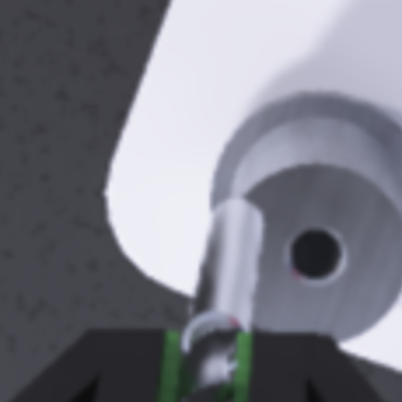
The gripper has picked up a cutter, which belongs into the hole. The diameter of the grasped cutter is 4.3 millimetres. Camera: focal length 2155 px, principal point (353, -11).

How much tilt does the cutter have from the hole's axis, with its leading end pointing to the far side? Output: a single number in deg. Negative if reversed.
0
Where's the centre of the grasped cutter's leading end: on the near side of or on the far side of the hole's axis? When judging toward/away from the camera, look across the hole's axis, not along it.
near side
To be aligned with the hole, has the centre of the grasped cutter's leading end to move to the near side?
no
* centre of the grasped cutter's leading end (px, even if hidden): (236, 223)
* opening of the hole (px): (315, 255)
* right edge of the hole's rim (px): (341, 258)
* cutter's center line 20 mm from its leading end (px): (223, 299)
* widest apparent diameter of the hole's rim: 53 px
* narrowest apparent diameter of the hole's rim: 51 px
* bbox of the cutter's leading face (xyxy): [215, 202, 257, 244]
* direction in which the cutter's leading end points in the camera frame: [-0.01, -0.16, 0.99]
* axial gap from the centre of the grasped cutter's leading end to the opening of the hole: 10.5 mm
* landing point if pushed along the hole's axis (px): (242, 189)
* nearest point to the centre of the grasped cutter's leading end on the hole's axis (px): (313, 293)
